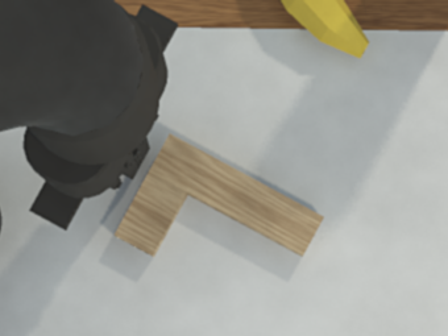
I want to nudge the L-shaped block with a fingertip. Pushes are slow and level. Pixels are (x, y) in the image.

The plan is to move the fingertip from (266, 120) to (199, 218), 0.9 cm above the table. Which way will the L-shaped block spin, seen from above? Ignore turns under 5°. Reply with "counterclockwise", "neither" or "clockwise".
neither
